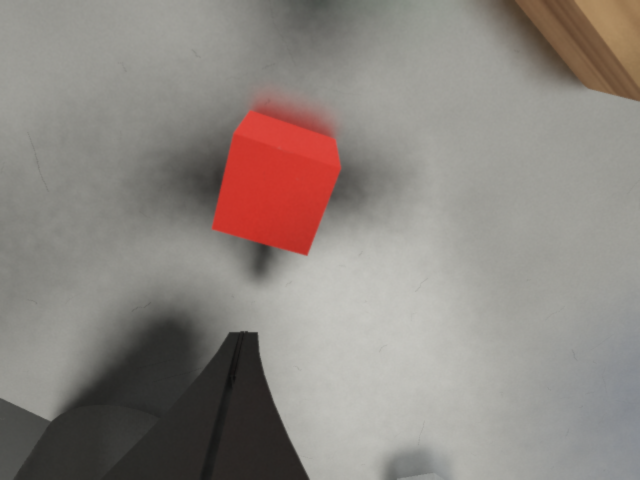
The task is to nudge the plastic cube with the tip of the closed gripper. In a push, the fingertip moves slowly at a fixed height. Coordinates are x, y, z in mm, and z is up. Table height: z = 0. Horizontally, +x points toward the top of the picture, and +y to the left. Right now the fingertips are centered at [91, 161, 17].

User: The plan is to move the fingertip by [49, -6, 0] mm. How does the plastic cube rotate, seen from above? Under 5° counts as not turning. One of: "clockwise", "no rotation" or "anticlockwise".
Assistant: clockwise

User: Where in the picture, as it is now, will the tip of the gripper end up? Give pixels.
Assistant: [250, 197]

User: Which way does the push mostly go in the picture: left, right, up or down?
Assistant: up

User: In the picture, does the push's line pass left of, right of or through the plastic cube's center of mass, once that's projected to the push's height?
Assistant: Left of it

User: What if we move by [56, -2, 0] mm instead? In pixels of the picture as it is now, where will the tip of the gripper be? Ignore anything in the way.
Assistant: [230, 173]

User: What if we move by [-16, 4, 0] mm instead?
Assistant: [238, 372]

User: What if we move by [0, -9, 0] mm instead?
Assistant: [272, 337]
